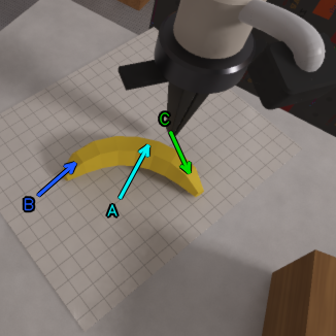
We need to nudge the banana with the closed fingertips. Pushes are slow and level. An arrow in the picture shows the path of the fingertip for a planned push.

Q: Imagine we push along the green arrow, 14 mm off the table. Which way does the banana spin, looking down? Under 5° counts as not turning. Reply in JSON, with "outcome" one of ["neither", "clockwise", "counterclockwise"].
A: {"outcome": "clockwise"}
